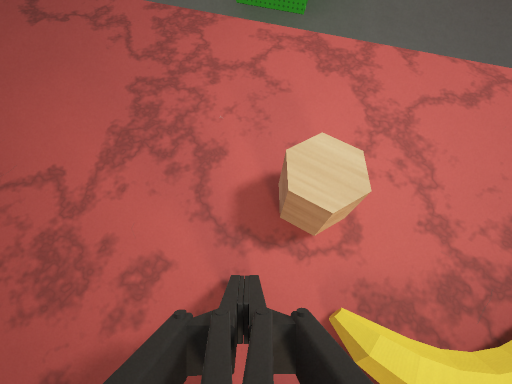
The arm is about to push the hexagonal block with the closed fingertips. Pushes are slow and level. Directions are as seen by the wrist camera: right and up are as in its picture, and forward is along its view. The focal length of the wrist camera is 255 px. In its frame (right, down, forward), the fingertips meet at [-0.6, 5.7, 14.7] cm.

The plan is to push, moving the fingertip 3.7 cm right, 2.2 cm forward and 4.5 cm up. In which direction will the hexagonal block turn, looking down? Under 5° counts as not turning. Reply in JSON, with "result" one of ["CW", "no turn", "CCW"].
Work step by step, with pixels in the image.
The push goes from [244, 290] to [301, 210].
In the image, it goes mostly up.
The center of mass is at [318, 186]. Projected to the push's height, it's at [312, 197].
The push's line passes through the center of mass.
Pushing up, through the center of mass, slides it with almost no turn.
Answer: {"result": "no turn"}

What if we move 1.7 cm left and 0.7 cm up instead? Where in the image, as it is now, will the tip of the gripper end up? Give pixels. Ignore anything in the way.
[215, 278]

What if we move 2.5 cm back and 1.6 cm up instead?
[242, 277]

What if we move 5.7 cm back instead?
[237, 351]

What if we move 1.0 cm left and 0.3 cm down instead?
[226, 296]

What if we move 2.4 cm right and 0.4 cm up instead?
[286, 283]
